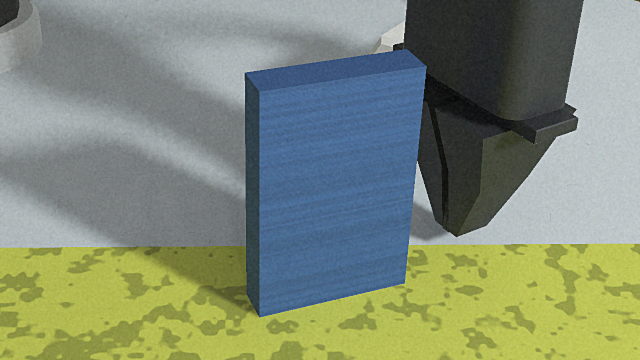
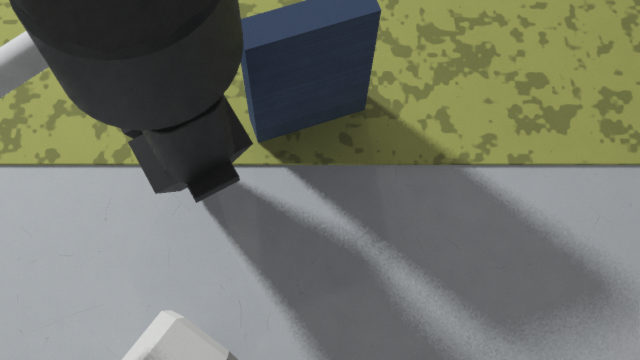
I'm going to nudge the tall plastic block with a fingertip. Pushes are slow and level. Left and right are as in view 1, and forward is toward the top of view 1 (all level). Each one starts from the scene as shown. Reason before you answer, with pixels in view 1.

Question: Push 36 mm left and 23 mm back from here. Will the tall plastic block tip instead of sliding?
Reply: Center of mass: (331, 186)
Path: (460, 225) to (382, 254)
The push is 7 mm up, and the edge of the base is 33 mm past the center of mass.
Tipping takes table friction over about 4.7, and most tables have less.
Answer: No

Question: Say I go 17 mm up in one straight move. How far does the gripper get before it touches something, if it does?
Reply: Path of the gripper's tip: (460, 225) to (464, 192)
Height above the table: 7 mm to 23 mm
Nothing is in the way.
Answer: All the way

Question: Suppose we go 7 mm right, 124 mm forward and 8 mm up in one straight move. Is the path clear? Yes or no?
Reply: Path of the gripper's tip: (460, 225) to (446, 82)
Height above the table: 7 mm to 15 mm
After 65 mm, a finger hits the dumbbell at (452, 102).
Answer: No
